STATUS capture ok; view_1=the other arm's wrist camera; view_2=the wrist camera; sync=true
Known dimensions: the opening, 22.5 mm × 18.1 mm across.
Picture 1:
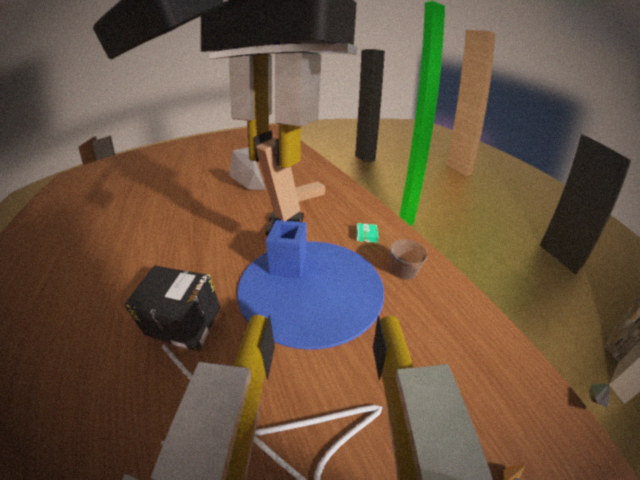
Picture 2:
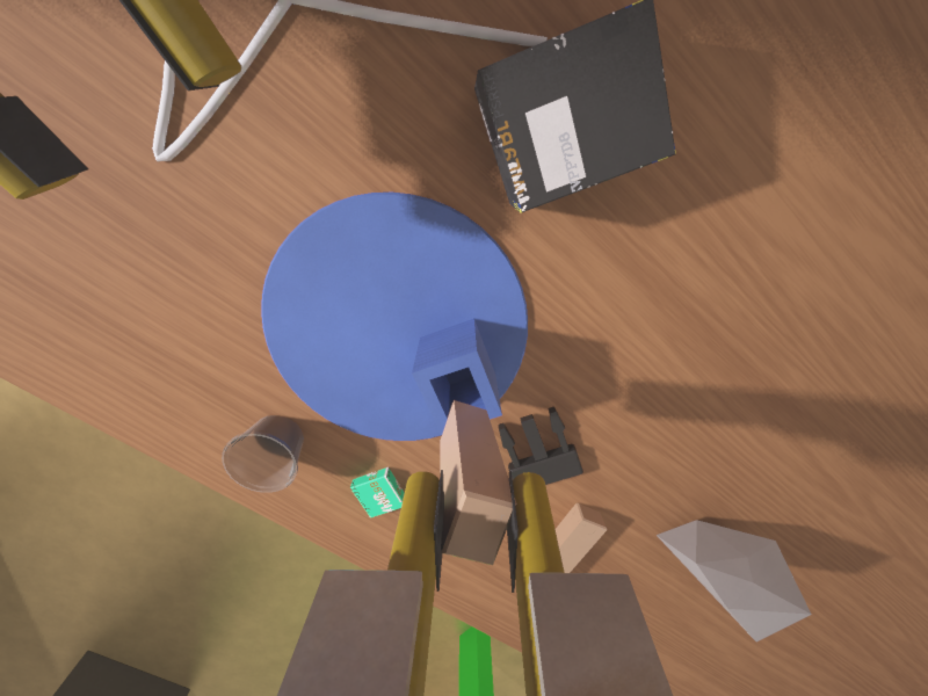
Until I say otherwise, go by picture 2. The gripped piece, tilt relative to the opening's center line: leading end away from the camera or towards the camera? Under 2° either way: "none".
Away
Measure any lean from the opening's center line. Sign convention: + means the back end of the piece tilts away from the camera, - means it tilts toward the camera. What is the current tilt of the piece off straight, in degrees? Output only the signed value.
-11.7
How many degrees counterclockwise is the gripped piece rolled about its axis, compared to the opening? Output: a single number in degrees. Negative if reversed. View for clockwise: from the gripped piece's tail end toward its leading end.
-39.1
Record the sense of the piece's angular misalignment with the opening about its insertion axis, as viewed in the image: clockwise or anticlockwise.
clockwise
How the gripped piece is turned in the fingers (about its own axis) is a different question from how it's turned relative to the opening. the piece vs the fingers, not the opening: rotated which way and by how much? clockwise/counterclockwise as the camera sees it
clockwise, 18.4°
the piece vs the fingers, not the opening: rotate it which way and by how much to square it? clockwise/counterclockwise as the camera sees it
counterclockwise, 18.4°
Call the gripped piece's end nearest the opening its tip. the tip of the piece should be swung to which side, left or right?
right
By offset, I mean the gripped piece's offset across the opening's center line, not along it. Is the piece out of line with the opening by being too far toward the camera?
No
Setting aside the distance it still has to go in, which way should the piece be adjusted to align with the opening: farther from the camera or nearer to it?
Nearer
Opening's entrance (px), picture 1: (286, 231)
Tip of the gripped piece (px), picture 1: (287, 213)
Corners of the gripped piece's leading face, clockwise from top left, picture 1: (276, 215), (290, 206), (298, 211), (284, 221)
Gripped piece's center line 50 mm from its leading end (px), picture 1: (275, 164)
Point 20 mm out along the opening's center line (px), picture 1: (285, 211)
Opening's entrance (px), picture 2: (458, 394)
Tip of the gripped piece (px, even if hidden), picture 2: (463, 424)
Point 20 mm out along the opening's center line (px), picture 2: (457, 420)
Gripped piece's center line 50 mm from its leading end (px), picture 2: (472, 490)
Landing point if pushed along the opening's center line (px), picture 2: (462, 405)
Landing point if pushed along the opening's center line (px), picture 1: (288, 227)
